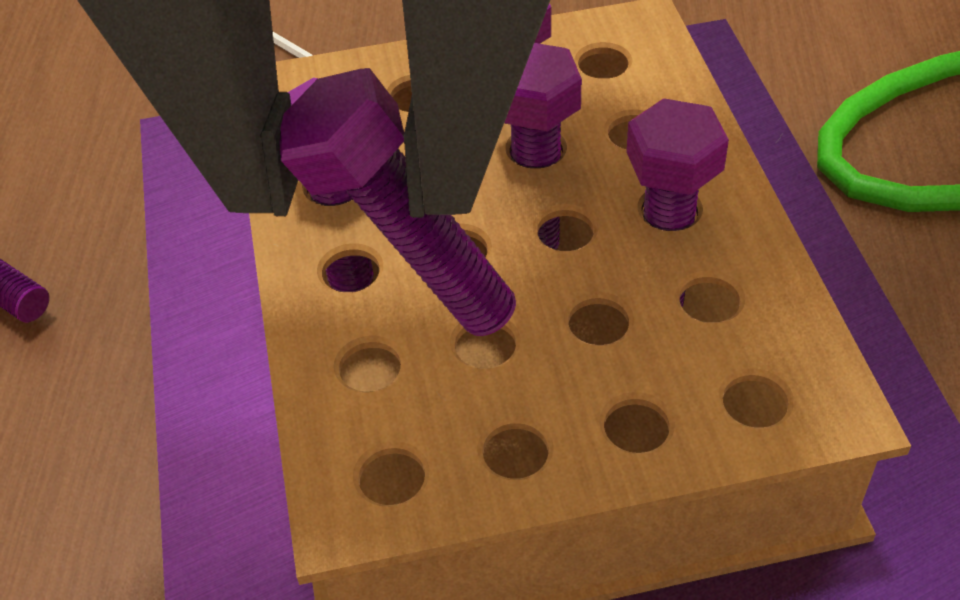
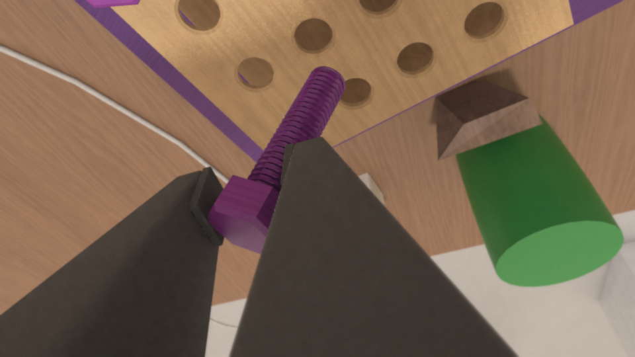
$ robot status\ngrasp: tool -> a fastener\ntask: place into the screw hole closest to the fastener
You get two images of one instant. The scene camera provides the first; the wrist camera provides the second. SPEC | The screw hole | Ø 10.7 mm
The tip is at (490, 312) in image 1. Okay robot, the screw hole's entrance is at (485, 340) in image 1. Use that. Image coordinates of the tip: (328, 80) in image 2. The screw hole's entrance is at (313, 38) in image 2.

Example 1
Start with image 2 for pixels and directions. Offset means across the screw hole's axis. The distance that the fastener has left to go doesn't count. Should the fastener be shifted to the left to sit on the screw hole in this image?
Yes
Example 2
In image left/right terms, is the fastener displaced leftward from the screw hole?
No
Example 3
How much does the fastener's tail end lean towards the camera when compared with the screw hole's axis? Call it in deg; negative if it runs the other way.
-6
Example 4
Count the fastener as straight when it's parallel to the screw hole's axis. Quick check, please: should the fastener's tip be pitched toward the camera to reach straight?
No
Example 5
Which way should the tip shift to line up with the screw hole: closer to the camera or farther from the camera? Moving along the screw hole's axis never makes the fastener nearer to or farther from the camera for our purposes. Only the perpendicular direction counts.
closer
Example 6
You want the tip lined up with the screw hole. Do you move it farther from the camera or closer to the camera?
closer
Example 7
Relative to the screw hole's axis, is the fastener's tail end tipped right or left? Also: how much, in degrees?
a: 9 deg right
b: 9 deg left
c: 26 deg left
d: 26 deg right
c
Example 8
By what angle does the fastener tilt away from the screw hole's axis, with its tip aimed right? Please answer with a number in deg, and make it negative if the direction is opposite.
26
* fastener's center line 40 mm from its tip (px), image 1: (354, 148)
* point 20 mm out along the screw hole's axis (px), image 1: (480, 263)
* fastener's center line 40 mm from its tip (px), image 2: (259, 203)
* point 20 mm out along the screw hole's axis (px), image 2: (317, 80)
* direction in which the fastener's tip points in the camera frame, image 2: [0.38, -0.77, 0.52]
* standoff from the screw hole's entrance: 13.8 mm
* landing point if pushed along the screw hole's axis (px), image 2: (325, 52)
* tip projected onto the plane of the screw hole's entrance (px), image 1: (493, 364)
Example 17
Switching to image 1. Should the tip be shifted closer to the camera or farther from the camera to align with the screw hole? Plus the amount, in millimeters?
farther, 5.3 mm
